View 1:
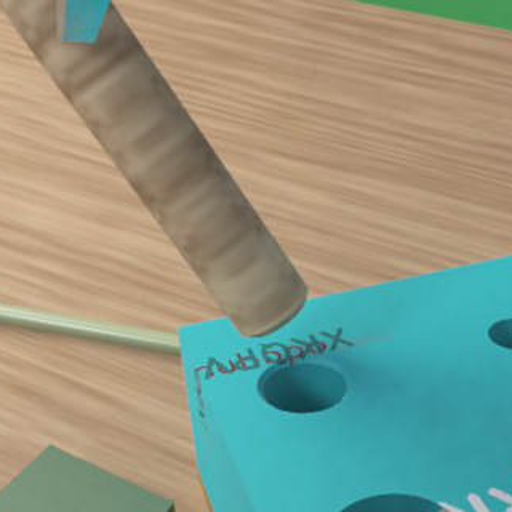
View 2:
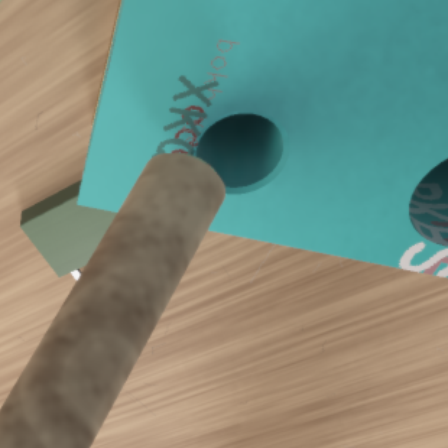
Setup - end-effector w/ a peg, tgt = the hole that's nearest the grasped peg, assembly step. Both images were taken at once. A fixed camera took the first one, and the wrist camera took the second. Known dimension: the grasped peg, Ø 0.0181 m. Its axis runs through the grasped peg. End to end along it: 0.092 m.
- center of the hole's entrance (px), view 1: (304, 383)
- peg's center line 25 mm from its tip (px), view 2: (137, 265)
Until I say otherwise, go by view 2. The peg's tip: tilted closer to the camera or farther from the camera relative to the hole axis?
closer
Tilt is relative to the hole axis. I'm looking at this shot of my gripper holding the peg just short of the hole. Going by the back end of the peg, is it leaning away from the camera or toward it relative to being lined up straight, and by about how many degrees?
Away from the camera, 18.7°
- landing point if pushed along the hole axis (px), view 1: (281, 358)
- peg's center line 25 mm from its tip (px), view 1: (212, 224)
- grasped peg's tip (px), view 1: (278, 317)
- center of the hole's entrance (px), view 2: (239, 154)
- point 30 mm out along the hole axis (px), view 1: (298, 262)
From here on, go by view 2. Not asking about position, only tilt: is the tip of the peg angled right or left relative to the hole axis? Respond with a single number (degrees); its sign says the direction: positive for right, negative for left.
+26.2
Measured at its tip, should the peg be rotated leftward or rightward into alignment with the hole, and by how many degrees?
Leftward, 26.2°
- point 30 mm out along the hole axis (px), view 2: (249, 227)
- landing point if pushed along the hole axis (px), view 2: (187, 152)
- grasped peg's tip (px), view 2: (188, 176)
